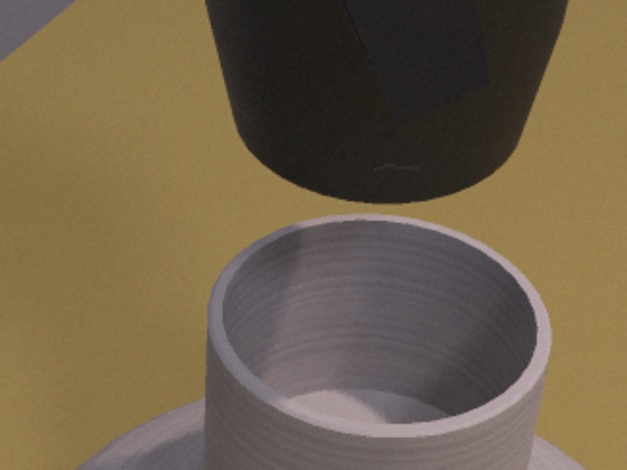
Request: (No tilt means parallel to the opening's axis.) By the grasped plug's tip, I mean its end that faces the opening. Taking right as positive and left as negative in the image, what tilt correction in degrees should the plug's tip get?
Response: -2°

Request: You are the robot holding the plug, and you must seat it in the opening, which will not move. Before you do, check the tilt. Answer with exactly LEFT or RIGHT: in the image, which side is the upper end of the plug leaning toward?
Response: LEFT

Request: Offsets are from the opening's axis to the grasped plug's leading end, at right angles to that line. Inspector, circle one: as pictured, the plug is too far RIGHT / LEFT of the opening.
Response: Left

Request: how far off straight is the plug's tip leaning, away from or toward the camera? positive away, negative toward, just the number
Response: +4°

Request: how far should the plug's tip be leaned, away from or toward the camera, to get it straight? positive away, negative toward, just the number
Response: -4°

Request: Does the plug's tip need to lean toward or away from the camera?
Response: It needs to lean toward the camera.
